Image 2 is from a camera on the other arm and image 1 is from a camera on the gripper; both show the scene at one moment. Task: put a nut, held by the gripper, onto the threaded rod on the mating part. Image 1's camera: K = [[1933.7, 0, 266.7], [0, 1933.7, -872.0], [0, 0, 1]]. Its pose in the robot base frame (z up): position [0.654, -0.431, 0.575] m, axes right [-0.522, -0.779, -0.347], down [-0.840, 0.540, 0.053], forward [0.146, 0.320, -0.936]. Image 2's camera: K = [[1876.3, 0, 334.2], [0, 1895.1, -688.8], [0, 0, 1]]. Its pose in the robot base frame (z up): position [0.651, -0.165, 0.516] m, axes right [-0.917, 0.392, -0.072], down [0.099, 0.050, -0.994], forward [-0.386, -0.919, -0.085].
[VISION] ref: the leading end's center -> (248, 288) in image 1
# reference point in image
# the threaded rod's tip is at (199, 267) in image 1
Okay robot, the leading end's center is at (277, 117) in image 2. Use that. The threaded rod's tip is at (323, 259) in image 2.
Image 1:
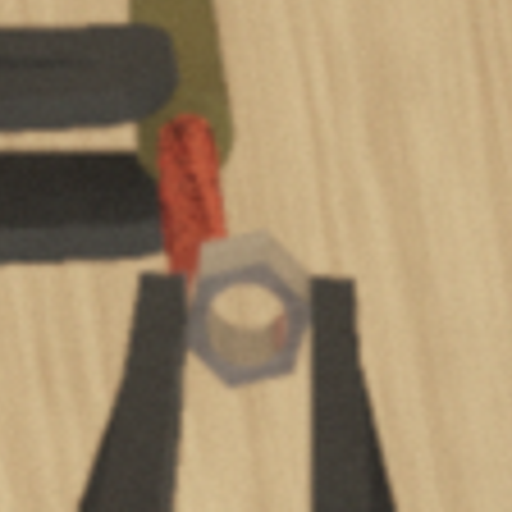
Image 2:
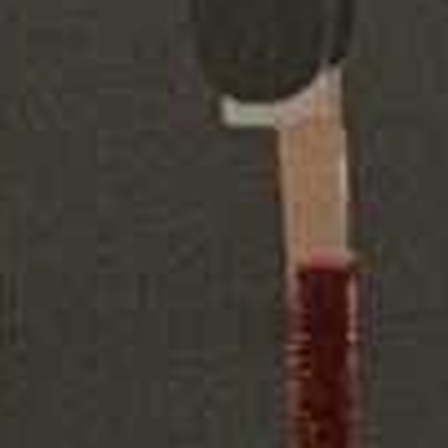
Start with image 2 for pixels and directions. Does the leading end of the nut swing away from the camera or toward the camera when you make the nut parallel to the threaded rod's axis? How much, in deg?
toward, 6°

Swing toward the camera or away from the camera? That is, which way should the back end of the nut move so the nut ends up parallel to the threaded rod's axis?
away

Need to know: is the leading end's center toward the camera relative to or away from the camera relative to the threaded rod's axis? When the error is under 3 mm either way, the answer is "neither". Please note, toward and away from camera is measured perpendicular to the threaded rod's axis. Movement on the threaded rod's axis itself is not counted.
away

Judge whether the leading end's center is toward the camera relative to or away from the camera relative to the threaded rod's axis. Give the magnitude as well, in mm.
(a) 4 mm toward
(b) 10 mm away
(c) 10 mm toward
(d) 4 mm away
d
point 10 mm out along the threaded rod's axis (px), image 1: (206, 339)
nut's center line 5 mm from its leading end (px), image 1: (246, 324)
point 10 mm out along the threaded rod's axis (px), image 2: (322, 135)
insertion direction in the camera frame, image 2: [0.01, 0.93, -0.36]
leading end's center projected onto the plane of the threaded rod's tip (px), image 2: (277, 254)
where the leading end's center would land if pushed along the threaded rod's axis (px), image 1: (237, 210)
